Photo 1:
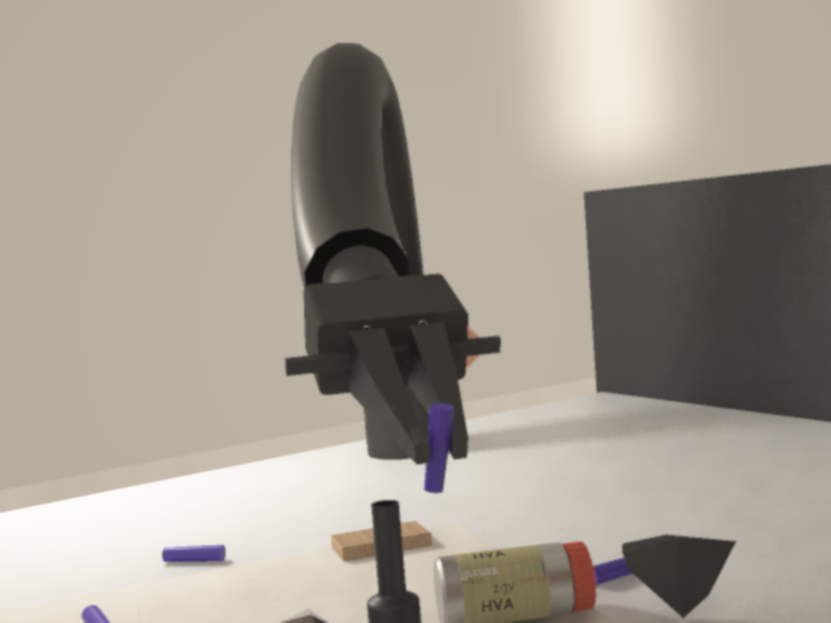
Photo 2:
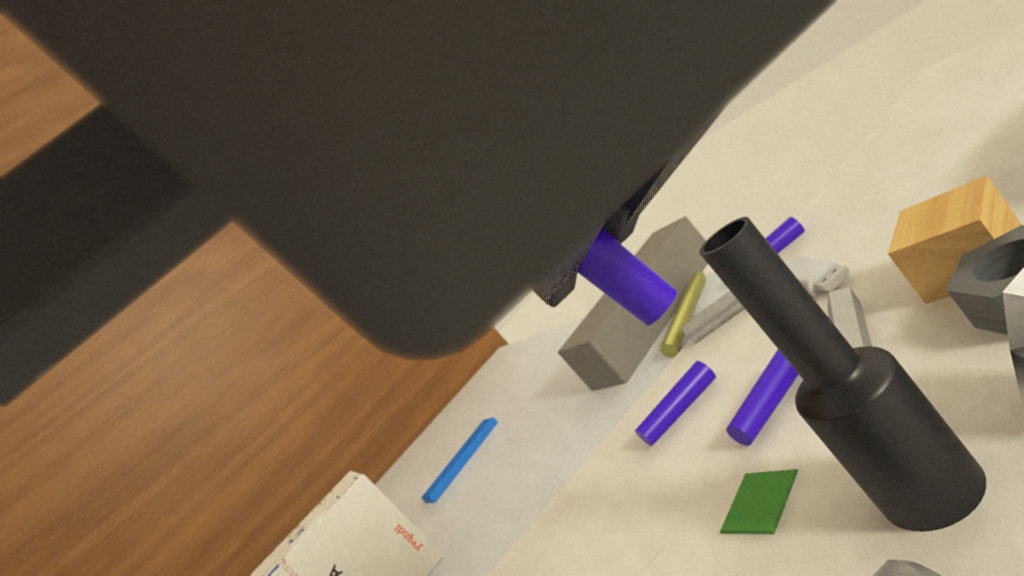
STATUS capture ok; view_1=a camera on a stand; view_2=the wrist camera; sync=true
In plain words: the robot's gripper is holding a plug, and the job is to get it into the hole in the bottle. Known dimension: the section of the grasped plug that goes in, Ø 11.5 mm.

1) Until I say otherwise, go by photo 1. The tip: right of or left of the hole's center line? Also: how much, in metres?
Right, 0.0256 m
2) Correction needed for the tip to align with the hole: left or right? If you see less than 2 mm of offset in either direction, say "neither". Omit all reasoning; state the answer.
Left
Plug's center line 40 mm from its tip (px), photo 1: (441, 416)
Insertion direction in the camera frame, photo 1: [0.08, 0.99, 0.08]
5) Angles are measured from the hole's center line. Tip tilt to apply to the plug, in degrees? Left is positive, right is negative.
-10°
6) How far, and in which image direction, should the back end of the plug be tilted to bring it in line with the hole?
10° to the left
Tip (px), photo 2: (661, 307)
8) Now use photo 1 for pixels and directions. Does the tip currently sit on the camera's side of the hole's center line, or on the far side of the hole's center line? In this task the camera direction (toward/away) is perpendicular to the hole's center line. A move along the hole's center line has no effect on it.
Far side
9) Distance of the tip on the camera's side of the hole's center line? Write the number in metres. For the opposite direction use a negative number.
-0.0137
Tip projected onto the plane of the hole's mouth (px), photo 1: (433, 492)
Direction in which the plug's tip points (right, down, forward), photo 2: [0.78, 0.62, 0.04]
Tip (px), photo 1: (433, 489)
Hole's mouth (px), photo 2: (723, 235)
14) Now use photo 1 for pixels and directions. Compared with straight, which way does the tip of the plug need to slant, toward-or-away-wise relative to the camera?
Toward the camera
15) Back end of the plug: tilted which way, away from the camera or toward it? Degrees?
Toward the camera, 6°
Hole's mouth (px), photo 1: (385, 503)
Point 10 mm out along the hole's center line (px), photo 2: (699, 205)
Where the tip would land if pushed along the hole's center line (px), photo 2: (664, 311)
